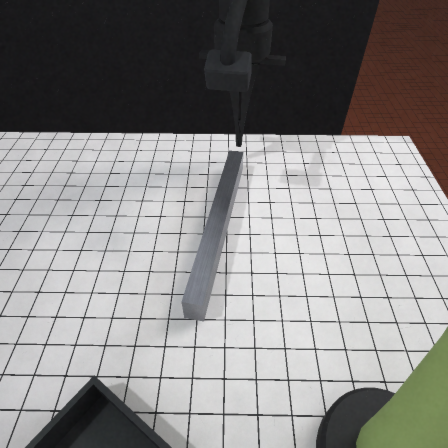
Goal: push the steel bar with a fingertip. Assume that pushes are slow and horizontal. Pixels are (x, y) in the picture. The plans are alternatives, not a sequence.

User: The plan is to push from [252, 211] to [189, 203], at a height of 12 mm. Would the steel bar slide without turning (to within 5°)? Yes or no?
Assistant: No

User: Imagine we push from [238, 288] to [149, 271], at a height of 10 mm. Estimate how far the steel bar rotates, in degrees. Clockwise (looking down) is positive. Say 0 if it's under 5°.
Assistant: 29

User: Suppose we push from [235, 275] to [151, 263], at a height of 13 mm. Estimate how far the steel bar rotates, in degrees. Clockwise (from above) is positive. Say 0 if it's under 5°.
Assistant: 29

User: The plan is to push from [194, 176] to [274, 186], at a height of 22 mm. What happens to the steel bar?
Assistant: It slides, and turns clockwise by about 30° (seen from above).

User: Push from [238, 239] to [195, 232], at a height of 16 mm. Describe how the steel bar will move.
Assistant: It slides, and turns clockwise by about 15° (seen from above).

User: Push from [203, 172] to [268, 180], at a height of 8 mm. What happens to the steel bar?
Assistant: It slides, and turns clockwise by about 25° (seen from above).

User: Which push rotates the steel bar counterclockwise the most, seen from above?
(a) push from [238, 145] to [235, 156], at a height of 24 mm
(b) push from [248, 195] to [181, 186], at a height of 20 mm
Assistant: (b)
